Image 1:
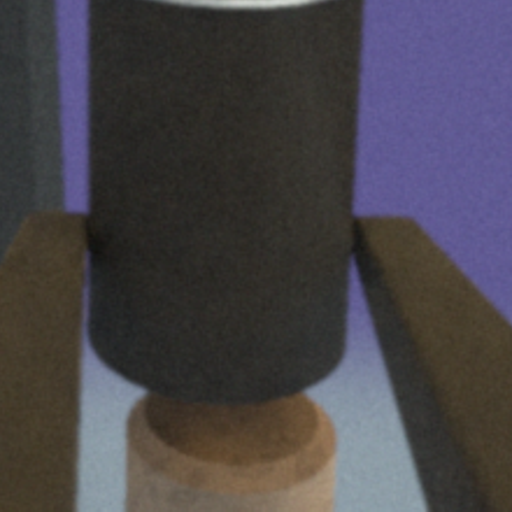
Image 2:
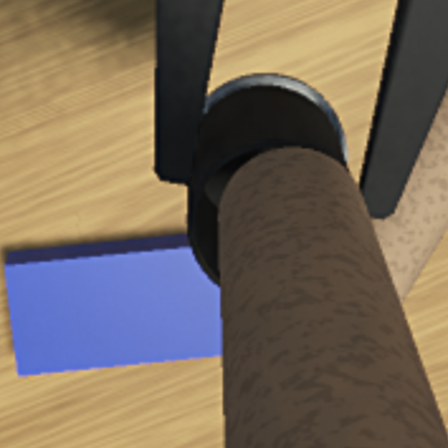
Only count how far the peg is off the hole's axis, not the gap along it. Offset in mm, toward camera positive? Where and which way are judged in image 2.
3.4 mm
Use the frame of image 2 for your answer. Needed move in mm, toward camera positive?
-3.4 mm
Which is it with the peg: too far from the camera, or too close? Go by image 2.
Too close to the camera, 3.4 mm.
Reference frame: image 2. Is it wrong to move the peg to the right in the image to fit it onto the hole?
Yes
